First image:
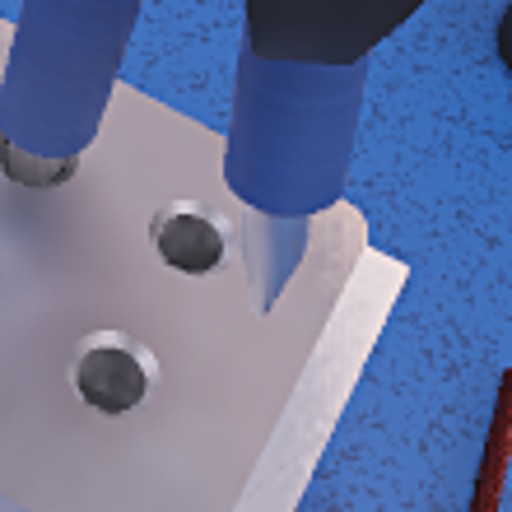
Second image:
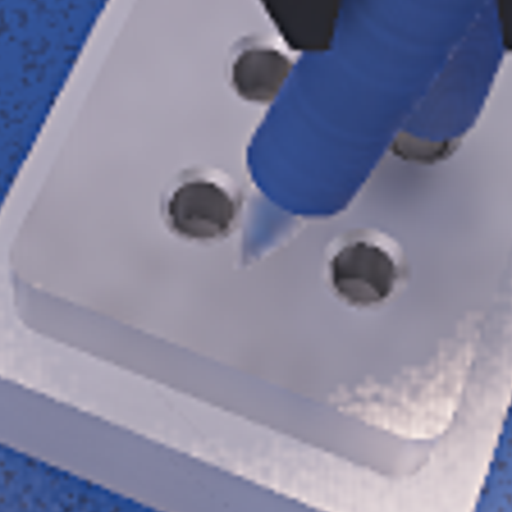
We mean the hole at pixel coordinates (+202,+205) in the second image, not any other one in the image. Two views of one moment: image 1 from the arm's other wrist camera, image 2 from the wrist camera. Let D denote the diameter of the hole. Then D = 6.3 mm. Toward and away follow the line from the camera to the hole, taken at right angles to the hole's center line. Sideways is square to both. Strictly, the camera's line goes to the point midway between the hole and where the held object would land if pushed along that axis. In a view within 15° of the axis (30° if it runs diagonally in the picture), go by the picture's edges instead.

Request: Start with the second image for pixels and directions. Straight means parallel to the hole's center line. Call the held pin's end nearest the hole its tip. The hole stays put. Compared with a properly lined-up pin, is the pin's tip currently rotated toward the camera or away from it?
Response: The tip is rotated 11° toward the camera.
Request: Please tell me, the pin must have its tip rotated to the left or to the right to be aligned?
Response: To the right.
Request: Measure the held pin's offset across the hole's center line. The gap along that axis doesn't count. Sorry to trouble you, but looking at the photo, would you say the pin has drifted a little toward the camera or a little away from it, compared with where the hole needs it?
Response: toward
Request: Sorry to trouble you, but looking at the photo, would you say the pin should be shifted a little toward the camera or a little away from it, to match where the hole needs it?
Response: away
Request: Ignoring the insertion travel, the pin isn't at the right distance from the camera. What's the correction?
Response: Move it farther from the camera.
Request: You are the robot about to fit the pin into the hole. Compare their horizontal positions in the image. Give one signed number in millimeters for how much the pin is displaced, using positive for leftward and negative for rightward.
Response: -4.3 mm
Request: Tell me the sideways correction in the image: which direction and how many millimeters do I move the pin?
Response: Left, 4.3 mm
